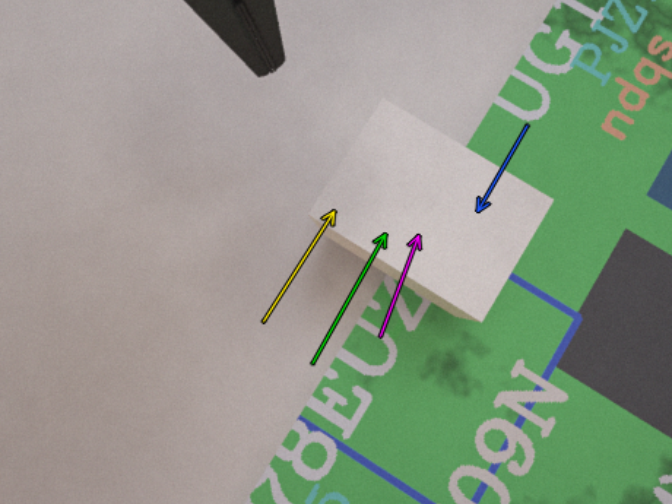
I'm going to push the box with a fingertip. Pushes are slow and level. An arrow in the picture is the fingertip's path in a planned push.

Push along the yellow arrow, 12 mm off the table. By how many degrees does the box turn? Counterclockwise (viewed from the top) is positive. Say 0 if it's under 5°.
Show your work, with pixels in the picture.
The push goes from (263, 321) to (333, 211).
In the picture, it goes mostly up.
The center of mass is at (423, 219). Projected to the push's height, it's at (419, 225).
The push's line passes left of the center of mass.
Pushing up, left of the center of mass, turns it clockwise.
Answer: -23
